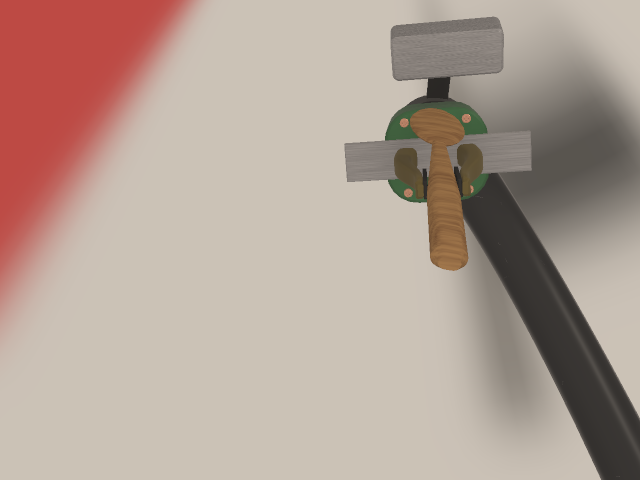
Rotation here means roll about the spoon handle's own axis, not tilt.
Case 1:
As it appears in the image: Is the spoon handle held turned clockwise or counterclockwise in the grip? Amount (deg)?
Clockwise, 14.4 deg

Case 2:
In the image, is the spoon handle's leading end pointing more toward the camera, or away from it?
Toward
